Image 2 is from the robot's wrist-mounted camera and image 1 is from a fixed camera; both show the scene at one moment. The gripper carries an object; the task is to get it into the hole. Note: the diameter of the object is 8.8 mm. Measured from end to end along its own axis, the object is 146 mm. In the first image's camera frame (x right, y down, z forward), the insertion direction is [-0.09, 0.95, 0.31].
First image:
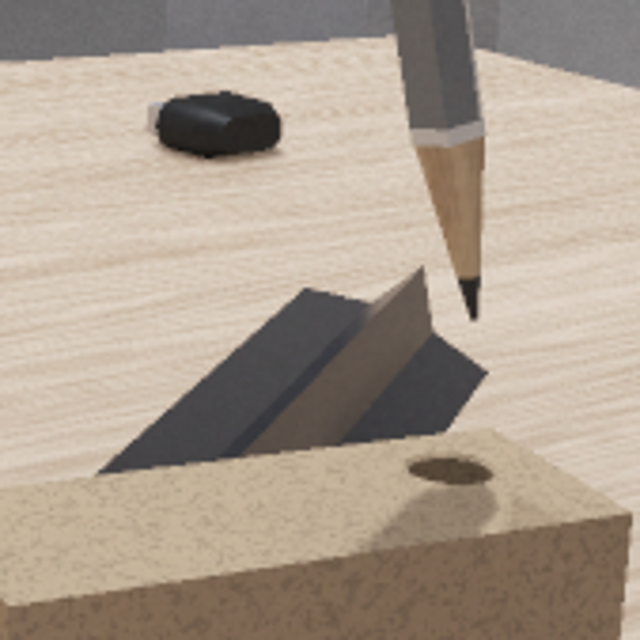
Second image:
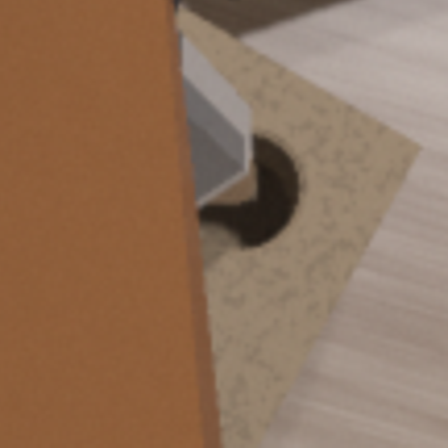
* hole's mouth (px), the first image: (451, 468)
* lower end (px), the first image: (474, 319)
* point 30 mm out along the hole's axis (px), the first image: (472, 196)
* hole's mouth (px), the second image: (244, 191)
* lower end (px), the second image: (251, 195)
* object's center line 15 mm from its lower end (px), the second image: (211, 160)
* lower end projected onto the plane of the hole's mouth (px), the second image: (248, 206)
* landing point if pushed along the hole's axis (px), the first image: (462, 469)

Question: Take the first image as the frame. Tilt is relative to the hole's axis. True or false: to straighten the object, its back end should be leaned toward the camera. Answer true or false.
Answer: false

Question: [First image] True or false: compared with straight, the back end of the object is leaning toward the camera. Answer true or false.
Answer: true

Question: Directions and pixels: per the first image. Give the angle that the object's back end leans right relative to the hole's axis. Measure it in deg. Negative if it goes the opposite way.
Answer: -12

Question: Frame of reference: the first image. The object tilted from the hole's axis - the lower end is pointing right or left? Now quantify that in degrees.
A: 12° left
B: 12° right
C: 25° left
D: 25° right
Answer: B

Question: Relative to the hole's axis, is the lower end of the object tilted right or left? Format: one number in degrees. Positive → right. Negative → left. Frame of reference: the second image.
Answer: +12
